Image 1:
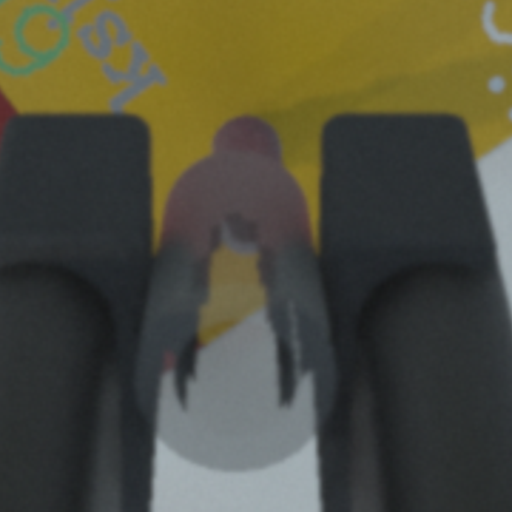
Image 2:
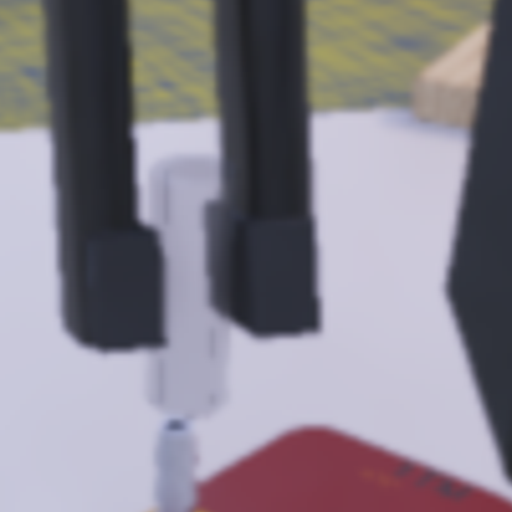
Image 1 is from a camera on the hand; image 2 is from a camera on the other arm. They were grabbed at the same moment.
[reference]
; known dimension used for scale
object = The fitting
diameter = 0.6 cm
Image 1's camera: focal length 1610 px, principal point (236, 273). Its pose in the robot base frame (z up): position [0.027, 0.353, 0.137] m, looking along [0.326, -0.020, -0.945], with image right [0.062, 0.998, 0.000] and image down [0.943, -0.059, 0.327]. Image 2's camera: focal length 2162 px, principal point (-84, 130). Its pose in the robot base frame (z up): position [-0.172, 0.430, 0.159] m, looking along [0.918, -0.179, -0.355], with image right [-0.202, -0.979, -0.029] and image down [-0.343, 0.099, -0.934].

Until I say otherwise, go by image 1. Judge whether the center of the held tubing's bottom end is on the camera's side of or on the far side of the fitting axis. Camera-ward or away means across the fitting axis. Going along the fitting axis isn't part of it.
Camera's side
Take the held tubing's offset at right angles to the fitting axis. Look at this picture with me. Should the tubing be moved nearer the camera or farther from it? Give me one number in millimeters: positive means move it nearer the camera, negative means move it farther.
-2 mm
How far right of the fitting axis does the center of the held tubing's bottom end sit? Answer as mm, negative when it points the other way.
-1
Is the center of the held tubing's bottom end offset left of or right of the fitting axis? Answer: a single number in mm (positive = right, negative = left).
-1
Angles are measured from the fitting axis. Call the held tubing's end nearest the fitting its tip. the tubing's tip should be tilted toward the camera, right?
yes
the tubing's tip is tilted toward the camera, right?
no
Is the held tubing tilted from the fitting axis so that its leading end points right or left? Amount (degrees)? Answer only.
0°
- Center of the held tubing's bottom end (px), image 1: (236, 220)
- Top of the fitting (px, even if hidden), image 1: (248, 224)
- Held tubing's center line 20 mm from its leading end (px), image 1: (236, 308)
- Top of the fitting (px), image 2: (176, 425)
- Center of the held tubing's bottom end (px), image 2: (186, 399)
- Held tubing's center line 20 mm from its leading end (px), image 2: (191, 257)
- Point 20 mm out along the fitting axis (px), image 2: (178, 283)
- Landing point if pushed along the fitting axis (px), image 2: (186, 431)
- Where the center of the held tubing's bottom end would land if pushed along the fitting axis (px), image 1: (236, 202)
